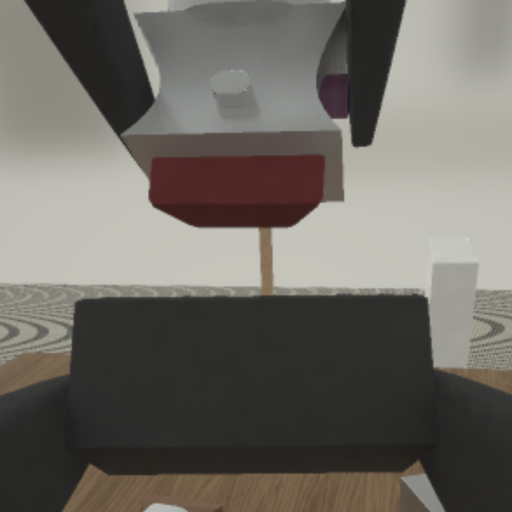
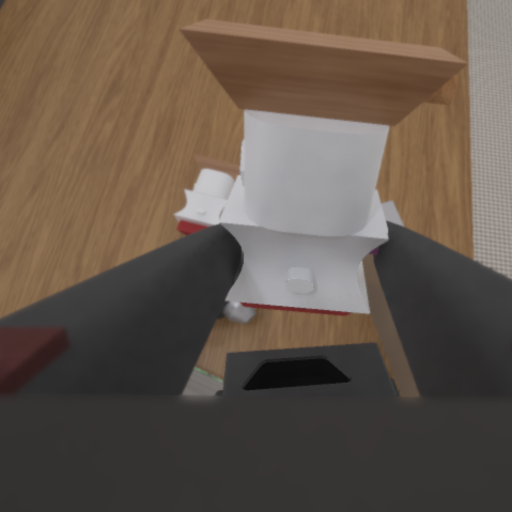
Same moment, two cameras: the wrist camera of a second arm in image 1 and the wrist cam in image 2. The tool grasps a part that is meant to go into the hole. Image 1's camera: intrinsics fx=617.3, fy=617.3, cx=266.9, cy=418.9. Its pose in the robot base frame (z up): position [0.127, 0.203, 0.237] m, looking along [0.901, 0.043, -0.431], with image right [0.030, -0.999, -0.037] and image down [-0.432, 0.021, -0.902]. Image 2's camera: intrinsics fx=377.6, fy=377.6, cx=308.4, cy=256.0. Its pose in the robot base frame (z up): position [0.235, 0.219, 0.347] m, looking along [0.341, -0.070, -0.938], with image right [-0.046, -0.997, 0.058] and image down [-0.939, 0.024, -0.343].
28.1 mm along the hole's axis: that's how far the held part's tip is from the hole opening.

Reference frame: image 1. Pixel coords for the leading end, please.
(237, 216)

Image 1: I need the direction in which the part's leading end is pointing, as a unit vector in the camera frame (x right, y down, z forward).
[-0.06, 0.99, -0.13]

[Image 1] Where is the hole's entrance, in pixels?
(233, 326)

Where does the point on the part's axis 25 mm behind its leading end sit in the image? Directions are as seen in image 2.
(302, 240)

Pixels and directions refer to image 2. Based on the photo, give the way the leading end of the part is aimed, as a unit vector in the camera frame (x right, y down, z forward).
[-0.10, 0.80, 0.59]

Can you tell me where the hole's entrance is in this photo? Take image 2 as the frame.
(296, 371)

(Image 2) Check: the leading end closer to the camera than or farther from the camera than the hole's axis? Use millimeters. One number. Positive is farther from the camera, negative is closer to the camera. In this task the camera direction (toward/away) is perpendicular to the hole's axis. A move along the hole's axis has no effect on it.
6.1

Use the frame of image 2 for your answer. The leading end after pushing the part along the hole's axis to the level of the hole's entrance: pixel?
(296, 359)

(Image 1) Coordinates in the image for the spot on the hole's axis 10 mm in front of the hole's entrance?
(233, 279)

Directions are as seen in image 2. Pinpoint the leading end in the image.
(296, 299)

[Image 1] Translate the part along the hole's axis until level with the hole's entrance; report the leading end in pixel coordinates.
(237, 337)

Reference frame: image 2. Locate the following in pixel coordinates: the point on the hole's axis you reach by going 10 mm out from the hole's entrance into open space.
(296, 351)

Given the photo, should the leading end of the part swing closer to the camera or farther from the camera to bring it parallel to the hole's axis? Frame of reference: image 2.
closer

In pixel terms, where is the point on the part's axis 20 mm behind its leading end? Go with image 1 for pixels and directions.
(244, 130)

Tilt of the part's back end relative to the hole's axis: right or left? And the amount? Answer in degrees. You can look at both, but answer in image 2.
5 degrees right

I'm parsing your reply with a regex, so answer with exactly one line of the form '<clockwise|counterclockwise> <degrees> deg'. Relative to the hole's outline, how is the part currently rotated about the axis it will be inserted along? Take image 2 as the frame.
clockwise 7 deg

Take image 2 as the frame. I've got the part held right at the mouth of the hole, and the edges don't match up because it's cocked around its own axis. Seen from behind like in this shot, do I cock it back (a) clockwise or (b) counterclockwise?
b

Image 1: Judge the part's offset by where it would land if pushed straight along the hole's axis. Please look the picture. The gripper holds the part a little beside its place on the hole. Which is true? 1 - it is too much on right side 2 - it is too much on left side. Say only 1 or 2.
1

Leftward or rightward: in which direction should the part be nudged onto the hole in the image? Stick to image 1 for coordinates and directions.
Leftward
